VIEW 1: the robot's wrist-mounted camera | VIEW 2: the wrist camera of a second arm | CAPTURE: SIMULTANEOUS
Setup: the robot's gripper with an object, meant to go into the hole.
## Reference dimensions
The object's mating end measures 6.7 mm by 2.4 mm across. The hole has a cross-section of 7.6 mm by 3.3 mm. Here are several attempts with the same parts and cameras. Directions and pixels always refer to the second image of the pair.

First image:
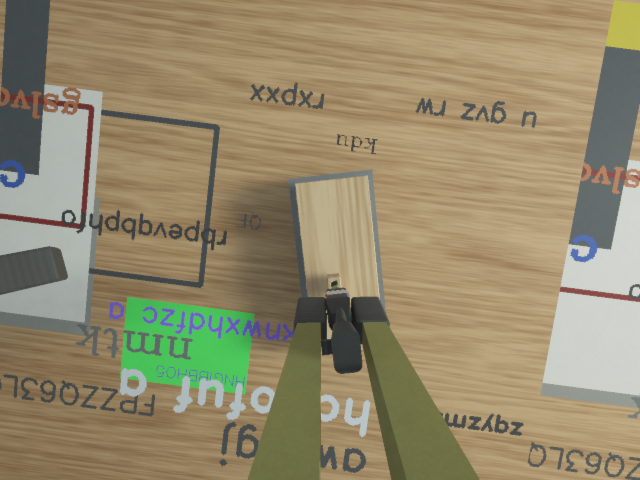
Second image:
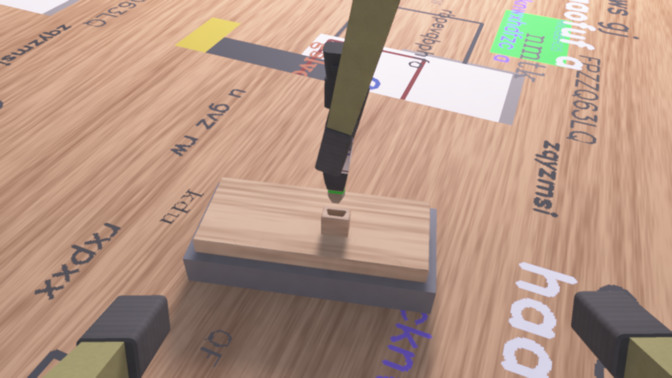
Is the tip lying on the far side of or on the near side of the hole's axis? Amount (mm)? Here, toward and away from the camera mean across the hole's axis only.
0 mm

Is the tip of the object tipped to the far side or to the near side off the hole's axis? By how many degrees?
0°

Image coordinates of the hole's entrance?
(336, 212)

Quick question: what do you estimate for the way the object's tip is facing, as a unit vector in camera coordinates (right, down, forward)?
[-0.03, 0.74, 0.68]

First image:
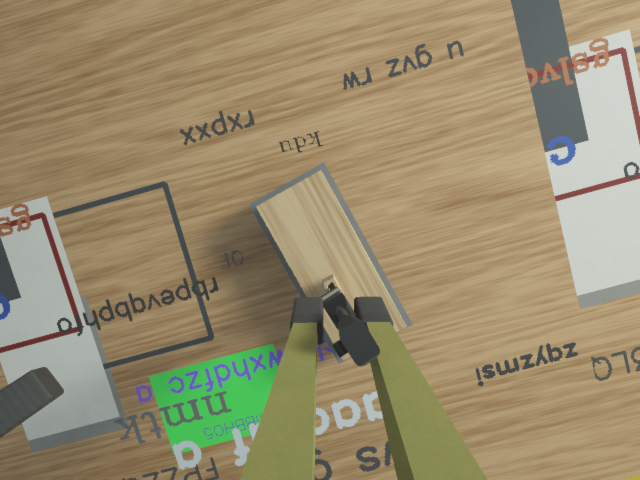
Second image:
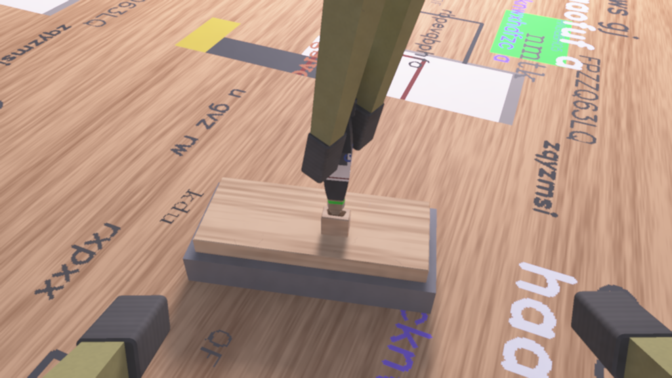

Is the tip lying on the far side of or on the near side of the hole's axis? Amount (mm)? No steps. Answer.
near side, 2 mm

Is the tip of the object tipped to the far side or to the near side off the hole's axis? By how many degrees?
near side, 6°

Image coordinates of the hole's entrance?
(336, 212)

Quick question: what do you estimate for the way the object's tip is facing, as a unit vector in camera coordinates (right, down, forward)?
[-0.04, 0.80, 0.59]

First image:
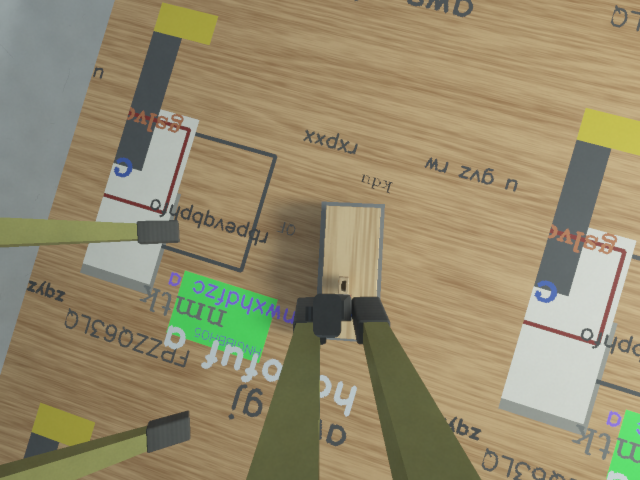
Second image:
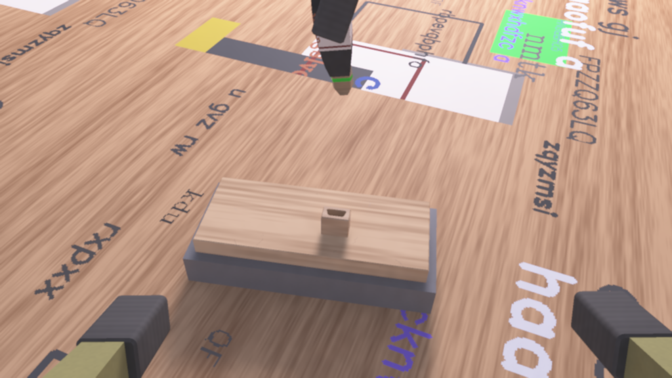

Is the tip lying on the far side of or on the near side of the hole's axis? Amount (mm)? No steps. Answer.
near side, 1 mm

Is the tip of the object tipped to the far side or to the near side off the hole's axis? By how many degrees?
far side, 5°

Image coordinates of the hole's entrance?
(336, 212)

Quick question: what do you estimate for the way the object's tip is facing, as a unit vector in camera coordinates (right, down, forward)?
[0.13, 0.67, 0.73]

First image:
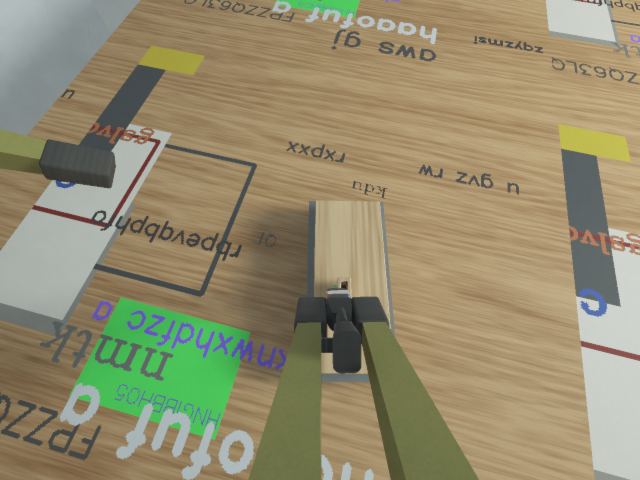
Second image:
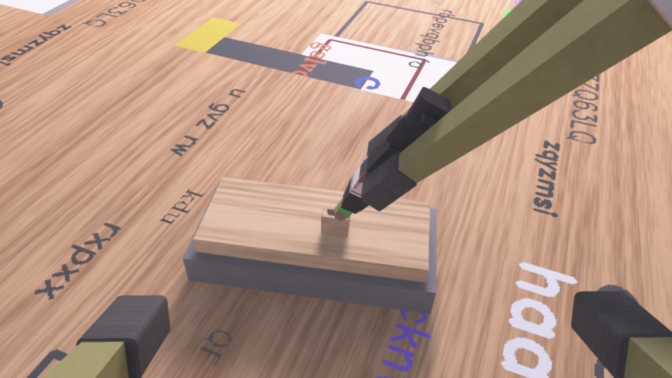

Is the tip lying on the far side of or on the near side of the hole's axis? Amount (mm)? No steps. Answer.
near side, 5 mm

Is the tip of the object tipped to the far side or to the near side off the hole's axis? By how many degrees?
far side, 5°

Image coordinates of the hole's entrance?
(336, 212)

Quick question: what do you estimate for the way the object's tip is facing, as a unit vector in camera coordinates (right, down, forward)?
[-0.46, 0.59, 0.66]

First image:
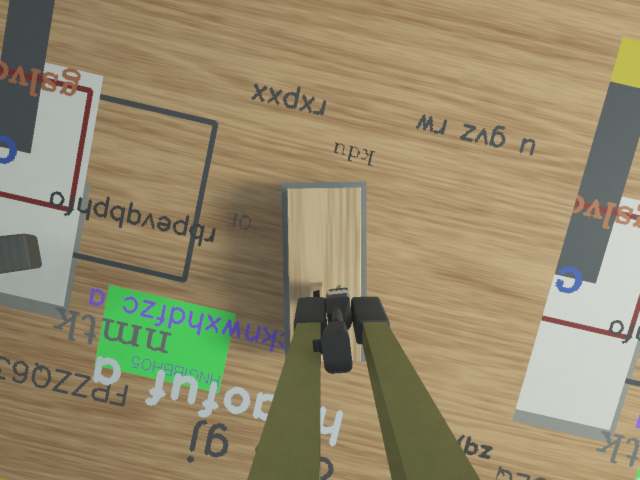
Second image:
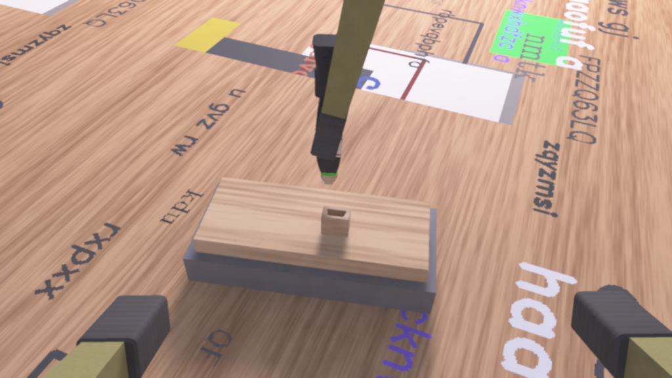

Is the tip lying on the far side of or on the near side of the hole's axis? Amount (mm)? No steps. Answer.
far side, 12 mm

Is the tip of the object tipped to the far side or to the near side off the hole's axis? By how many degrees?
far side, 4°

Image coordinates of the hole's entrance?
(336, 212)

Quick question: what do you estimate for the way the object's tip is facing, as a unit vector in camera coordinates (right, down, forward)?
[-0.02, 0.68, 0.73]

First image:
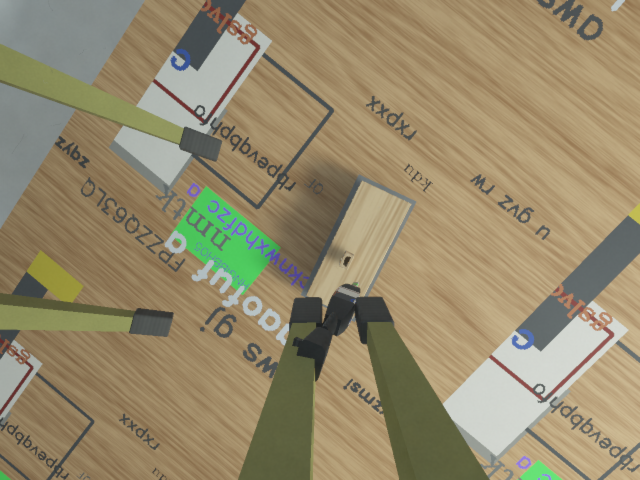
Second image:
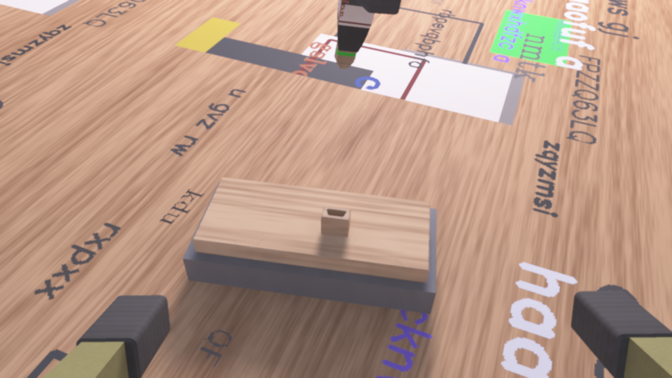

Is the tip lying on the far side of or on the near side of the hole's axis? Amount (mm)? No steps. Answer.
far side, 4 mm

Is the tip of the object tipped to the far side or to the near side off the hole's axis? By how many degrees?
far side, 11°

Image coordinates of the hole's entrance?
(336, 212)

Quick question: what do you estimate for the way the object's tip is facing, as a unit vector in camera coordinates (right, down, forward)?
[-0.15, 0.58, 0.80]
